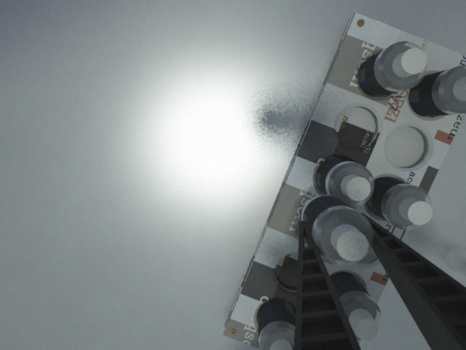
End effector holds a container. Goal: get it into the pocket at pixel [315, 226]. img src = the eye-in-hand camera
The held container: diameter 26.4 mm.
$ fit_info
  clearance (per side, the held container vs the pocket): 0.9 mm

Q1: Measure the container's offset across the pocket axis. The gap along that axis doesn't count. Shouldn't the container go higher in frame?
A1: No
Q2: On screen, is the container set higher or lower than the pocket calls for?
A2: higher
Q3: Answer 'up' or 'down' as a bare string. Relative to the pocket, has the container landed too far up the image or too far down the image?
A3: up
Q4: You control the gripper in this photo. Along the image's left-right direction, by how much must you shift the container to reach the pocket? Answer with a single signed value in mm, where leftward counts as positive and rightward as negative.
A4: -2.4 mm
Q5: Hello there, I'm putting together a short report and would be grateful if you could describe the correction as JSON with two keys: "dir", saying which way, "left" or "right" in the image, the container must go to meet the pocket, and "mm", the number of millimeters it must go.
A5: {"dir": "right", "mm": 2.4}
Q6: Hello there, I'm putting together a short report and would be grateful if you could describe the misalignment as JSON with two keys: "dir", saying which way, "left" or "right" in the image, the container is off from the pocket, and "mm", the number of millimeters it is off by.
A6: {"dir": "left", "mm": 2.4}
